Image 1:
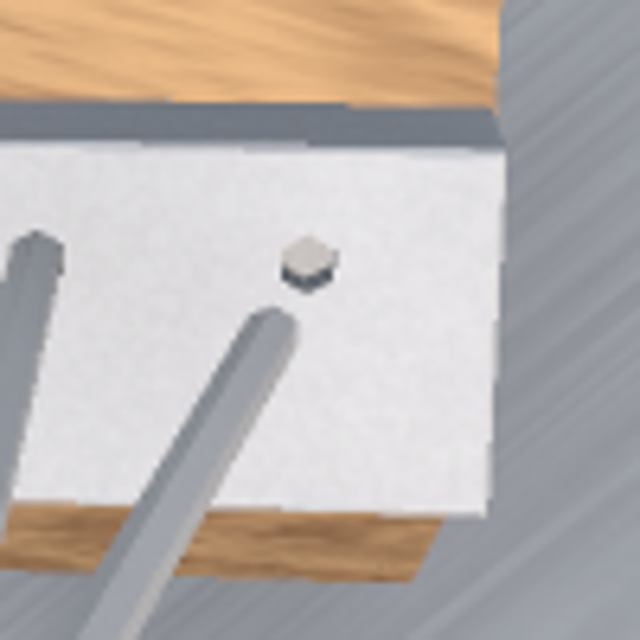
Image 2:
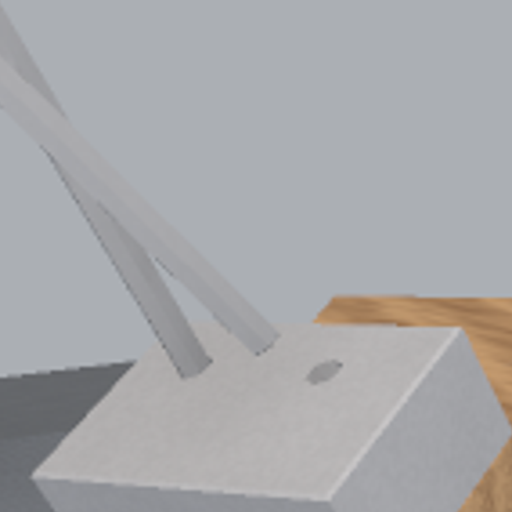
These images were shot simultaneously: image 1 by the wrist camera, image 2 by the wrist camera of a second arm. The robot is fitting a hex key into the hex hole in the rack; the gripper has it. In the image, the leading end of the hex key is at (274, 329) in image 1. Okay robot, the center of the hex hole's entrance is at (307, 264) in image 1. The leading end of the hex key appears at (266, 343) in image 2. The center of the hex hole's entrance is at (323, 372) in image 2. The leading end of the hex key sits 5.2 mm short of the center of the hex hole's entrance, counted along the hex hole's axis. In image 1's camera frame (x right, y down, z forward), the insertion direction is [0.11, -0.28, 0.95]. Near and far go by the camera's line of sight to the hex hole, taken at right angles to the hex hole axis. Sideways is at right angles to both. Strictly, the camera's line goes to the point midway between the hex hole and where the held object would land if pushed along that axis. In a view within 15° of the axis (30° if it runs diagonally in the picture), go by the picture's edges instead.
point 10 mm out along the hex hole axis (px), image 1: (311, 311)
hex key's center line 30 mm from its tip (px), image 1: (131, 576)
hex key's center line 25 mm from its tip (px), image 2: (50, 131)
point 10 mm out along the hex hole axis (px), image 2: (273, 280)
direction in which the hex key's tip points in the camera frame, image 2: [0.54, 0.66, 0.52]
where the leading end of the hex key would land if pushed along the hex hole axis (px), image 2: (292, 389)
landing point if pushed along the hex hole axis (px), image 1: (273, 305)
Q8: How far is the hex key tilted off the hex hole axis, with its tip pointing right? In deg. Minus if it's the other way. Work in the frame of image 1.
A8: 13
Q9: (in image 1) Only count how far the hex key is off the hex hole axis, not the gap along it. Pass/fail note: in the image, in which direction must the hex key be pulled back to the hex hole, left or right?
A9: Right
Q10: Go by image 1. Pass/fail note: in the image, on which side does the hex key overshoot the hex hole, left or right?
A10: Left
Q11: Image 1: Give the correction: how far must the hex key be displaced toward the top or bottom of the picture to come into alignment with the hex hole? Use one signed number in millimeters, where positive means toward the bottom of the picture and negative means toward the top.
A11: -2.4 mm
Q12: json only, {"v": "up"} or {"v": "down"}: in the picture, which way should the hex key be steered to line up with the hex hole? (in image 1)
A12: {"v": "up"}
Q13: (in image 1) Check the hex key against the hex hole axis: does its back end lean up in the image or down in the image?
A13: down
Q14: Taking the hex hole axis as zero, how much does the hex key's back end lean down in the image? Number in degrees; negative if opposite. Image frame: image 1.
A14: 8
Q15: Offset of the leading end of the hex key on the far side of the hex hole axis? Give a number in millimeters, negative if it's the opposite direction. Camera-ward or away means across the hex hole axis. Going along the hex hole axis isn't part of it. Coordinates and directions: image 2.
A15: -0.1
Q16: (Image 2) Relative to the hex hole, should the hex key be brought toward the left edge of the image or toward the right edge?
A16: It should be brought toward the right edge.
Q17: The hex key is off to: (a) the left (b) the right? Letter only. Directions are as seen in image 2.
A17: a
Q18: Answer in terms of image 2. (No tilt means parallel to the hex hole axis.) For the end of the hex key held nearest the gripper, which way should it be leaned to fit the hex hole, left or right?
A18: right
